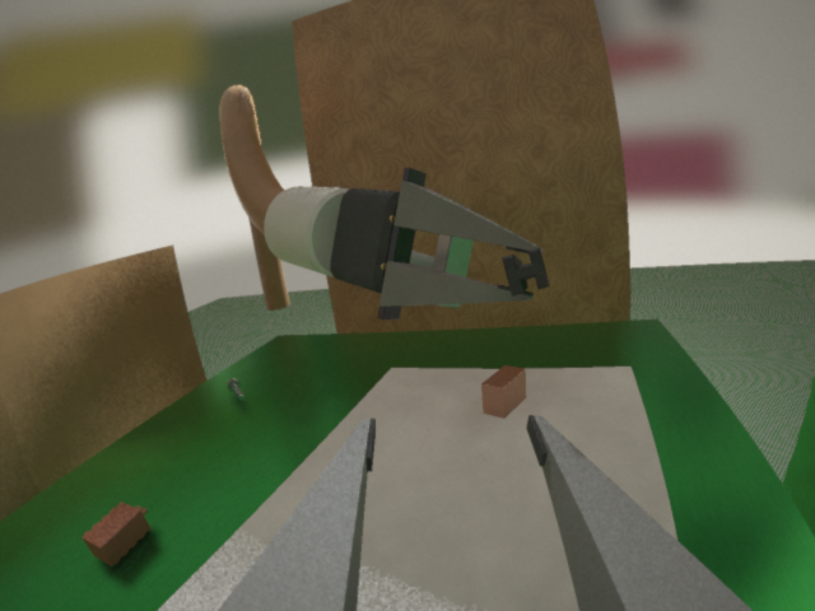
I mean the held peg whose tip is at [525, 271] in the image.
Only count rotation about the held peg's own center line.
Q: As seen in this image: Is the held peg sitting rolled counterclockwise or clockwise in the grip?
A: counterclockwise
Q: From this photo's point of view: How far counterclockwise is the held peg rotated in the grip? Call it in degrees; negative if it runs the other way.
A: +27
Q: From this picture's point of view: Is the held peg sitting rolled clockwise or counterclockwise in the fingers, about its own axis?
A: counterclockwise
